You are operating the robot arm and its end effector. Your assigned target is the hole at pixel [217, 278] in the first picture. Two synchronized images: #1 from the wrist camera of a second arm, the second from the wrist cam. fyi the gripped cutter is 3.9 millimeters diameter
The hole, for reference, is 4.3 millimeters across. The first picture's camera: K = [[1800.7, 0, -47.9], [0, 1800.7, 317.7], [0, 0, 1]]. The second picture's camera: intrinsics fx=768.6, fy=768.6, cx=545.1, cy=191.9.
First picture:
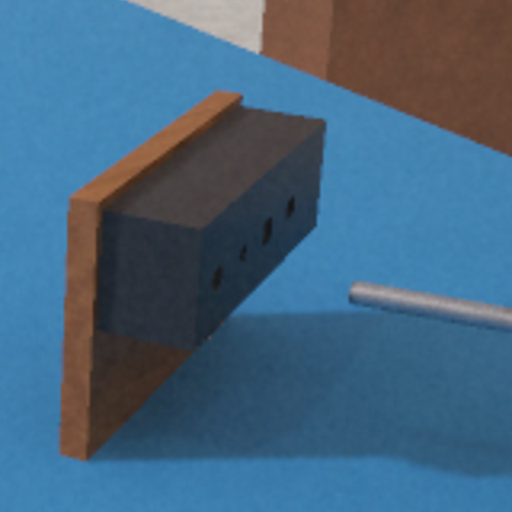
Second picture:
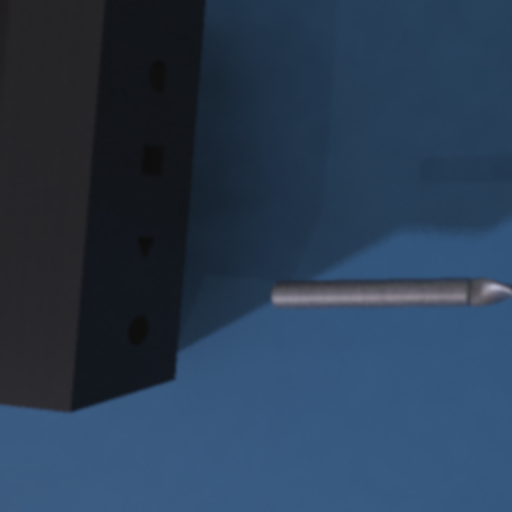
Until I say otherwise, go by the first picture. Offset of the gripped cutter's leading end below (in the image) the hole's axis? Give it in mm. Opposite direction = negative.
-2.3

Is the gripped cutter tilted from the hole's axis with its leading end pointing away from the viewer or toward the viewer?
Toward

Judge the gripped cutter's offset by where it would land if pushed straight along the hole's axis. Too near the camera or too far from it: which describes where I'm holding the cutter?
Too far from it.

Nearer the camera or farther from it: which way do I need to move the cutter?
Nearer the camera.

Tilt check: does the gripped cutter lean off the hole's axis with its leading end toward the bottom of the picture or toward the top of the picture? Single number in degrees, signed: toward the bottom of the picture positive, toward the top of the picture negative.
1

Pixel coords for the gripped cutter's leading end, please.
(351, 292)

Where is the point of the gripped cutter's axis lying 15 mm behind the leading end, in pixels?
(446, 309)

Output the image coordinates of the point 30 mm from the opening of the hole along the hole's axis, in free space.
(400, 316)

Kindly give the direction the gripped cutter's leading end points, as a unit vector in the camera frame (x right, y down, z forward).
[-0.92, -0.18, 0.35]

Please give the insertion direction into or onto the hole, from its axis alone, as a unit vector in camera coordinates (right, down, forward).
[-0.88, -0.20, 0.43]

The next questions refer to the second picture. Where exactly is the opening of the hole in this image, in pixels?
(138, 330)

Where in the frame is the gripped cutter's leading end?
(276, 294)

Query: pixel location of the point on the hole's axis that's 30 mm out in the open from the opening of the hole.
(338, 349)

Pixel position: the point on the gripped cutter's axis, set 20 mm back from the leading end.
(416, 292)

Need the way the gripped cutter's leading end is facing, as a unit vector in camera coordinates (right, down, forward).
[-0.99, 0.03, 0.14]

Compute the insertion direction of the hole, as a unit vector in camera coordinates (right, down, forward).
[-0.99, -0.06, 0.16]

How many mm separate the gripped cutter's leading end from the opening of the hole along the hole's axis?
20.2 mm

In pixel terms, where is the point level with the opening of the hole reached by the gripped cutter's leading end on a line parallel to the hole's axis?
(144, 283)

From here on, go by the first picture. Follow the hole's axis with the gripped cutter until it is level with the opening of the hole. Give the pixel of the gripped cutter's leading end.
(231, 267)

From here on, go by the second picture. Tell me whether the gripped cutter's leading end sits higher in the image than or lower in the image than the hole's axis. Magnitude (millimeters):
Higher, 6.6 mm

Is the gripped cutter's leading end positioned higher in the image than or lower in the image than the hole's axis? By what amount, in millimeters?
Higher, 6.6 mm
